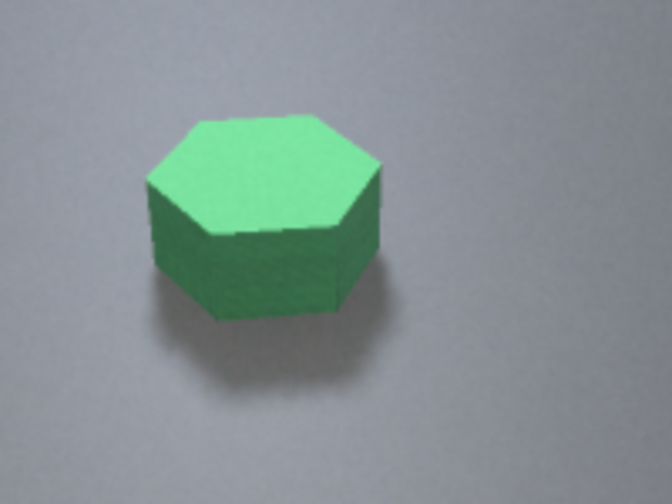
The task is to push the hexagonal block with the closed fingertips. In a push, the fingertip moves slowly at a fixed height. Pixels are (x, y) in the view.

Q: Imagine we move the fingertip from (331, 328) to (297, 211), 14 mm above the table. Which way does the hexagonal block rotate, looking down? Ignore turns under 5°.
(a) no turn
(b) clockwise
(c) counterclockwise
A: c
